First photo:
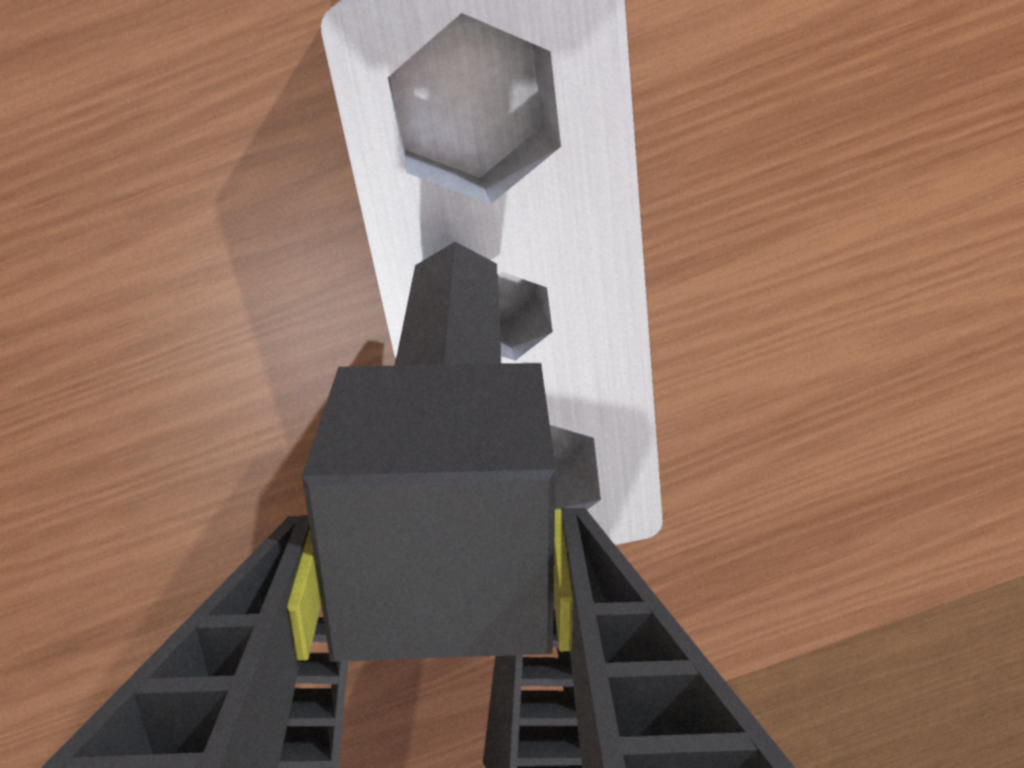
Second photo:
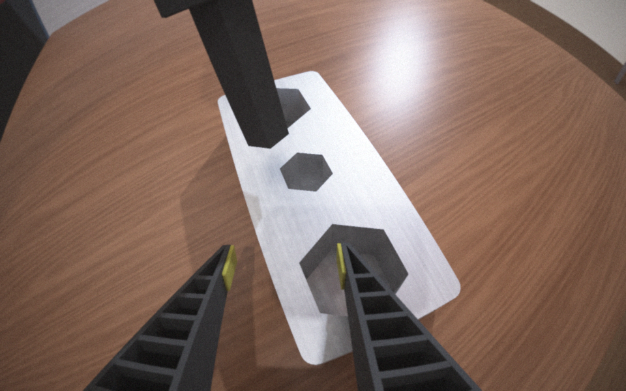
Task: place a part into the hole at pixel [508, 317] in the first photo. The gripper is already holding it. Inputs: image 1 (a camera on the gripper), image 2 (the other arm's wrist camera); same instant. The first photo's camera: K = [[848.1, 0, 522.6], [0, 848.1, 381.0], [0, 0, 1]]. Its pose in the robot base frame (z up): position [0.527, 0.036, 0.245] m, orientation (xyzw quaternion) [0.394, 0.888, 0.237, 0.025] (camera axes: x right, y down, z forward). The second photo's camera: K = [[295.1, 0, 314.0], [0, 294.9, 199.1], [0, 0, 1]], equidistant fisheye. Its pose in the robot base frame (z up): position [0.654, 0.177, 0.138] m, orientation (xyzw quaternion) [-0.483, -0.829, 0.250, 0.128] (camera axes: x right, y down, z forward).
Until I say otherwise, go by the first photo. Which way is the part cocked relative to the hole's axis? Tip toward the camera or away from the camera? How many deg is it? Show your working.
Tip at [457, 286]
50 mm back along its center line: [450, 373]
If it were straight, that would be at [474, 367]
The difference has a component of 0.5 px away from the camera
At about 4.26 px/mm, that's 0.5 / 4.26 = 0.1 mm
Its tail end leans asin(0.1 / 50) = 0° that way
Final answer: 0°
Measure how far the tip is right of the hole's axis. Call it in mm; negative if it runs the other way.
-11.5
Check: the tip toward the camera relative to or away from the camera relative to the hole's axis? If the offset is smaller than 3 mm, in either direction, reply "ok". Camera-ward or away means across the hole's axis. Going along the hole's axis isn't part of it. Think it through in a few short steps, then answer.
The first photo: tip at [457, 286], hole at [508, 317]
The second photo: tip at [266, 131], hole at [306, 171]
Let g be the gap along the axis, d the offset away from the first photo's camera, and s the offset to the right in the first photo
s ≈ -11.5 mm
In the first photo it looks -12.1 mm out along the axis: 0.39 g + 0.92 d + 0.05 s = -12.1
In the second photo it looks 22.1 mm out along the axis: 0.62 g - 0.72 d + 0.31 s = 22.1
Solving: g = 18.0 mm, d = -20.2 mm
Final answer: Toward
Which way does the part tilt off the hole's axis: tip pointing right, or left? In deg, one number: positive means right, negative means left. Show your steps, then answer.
Tip at [457, 286]
50 mm back along its center line: [450, 373]
If it were straight, that would be at [474, 367]
The difference has a component of 24.6 px left
At about 4.73 px/mm, that's 24.6 / 4.73 = 5.2 mm
Its tail end leans asin(5.2 / 50) = 6° that way, so its tip points right
Final answer: 6
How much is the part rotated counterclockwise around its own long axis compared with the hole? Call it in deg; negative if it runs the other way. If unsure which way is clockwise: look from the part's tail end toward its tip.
-7
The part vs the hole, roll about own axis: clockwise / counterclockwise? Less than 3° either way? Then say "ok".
Clockwise
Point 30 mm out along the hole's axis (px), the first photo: [523, 360]
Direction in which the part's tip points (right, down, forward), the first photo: [-0.04, -0.47, 0.88]
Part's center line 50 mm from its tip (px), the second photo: [237, 49]
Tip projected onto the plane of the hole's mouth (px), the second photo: [271, 154]
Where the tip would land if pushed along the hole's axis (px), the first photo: [452, 264]
